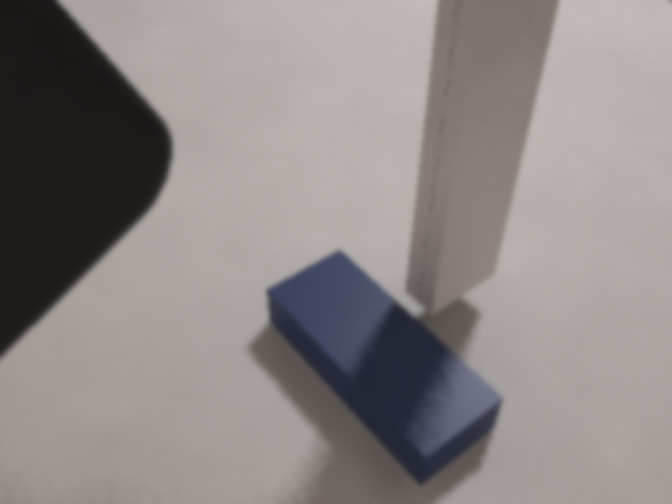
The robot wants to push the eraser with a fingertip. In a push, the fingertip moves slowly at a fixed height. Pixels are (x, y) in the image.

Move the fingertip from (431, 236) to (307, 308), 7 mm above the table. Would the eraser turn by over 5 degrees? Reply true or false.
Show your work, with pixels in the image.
In the image, it goes mostly left.
The center of mass is at (376, 356).
The push's line passes above the center of mass.
Pushing left, above the center of mass, turns it counterclockwise.
Answer: true
